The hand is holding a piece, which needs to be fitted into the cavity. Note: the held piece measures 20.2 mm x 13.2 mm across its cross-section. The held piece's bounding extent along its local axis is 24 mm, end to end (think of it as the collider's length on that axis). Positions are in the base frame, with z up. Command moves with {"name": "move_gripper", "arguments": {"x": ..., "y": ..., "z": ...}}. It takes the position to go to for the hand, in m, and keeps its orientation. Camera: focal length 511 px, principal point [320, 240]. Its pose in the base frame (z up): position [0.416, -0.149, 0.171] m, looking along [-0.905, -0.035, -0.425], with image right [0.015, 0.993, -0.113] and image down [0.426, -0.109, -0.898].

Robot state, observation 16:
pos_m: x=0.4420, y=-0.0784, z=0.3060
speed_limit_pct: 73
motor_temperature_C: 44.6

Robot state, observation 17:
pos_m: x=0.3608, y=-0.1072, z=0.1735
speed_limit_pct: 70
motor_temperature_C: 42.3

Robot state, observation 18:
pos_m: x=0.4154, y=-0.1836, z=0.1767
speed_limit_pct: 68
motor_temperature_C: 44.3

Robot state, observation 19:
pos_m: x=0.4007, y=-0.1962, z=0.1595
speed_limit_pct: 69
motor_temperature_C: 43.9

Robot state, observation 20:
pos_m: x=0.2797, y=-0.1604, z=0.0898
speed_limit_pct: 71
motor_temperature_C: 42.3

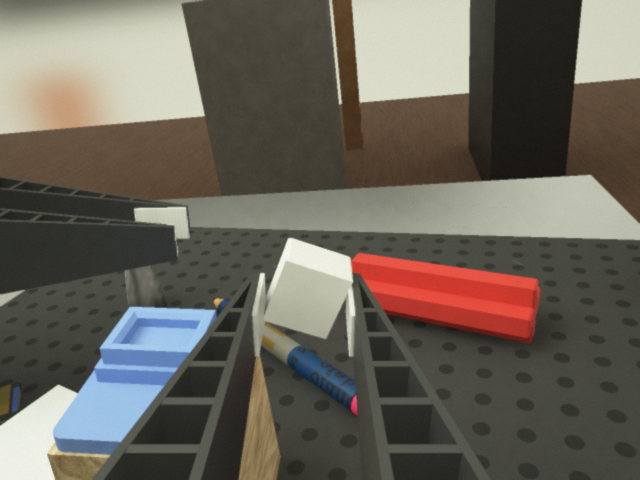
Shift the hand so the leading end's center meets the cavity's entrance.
{"name": "move_gripper", "arguments": {"x": 0.2758, "y": -0.2043, "z": 0.0889}}
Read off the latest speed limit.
71%
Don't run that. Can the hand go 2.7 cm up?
{"name": "move_gripper", "arguments": {"x": 0.2797, "y": -0.1604, "z": 0.1168}}
